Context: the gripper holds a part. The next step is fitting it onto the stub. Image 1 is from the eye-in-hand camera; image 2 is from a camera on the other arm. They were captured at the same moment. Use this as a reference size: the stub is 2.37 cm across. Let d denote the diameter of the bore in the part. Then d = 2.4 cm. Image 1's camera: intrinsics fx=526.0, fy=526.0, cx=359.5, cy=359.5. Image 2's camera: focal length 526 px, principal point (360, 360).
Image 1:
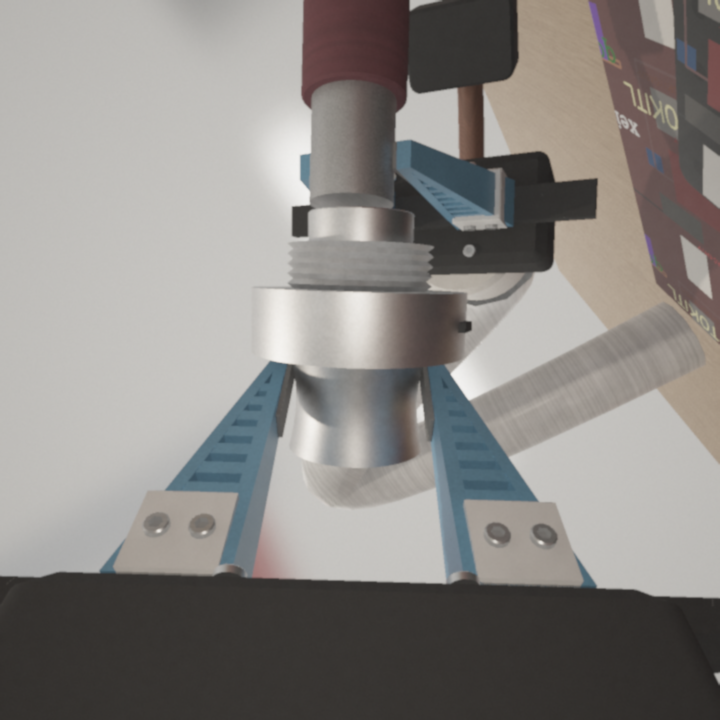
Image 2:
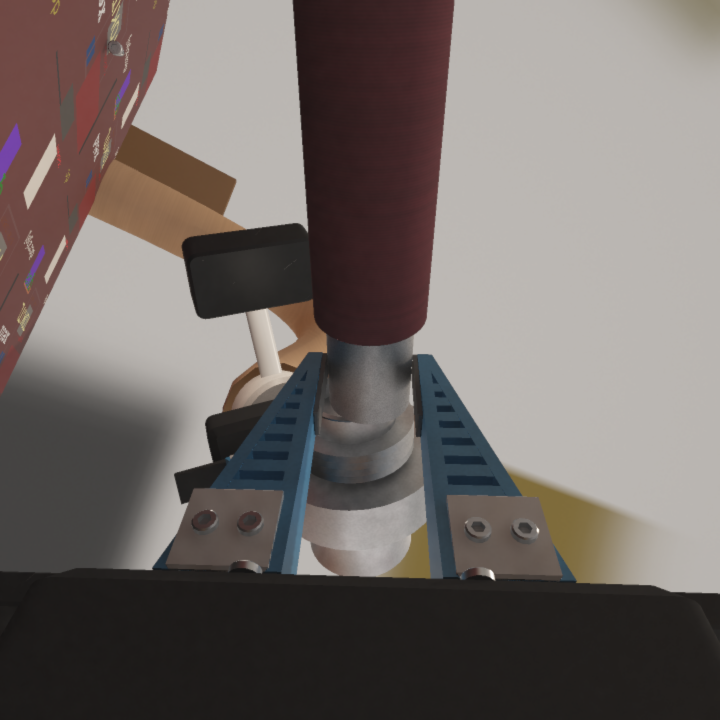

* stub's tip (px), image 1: (351, 204)
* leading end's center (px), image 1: (361, 213)
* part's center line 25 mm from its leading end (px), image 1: (359, 307)
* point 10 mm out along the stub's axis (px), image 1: (350, 240)
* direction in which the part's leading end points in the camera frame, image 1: [0.03, -0.99, -0.15]
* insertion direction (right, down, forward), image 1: [0.03, -1.00, -0.03]
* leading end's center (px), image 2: (350, 393)
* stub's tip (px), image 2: (369, 396)
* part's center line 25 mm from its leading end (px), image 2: (355, 455)
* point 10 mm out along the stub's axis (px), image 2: (369, 420)
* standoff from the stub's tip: 4 mm
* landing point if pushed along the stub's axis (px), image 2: (350, 382)
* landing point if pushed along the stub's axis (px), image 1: (361, 197)
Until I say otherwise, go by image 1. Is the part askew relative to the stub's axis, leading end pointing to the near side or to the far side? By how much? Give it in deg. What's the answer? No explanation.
7.0° to the near side
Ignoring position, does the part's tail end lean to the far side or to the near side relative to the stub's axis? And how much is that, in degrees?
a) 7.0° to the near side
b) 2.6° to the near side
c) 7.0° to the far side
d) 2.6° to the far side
c
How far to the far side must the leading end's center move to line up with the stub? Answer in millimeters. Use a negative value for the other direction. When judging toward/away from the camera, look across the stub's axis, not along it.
8
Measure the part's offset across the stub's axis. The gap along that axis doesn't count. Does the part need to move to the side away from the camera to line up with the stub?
Yes
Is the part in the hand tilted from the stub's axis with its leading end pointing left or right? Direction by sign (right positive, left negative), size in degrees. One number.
-0.1
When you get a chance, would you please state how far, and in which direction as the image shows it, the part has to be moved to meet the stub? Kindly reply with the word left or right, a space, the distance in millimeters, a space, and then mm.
left 3 mm
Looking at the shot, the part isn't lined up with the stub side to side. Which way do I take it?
Left
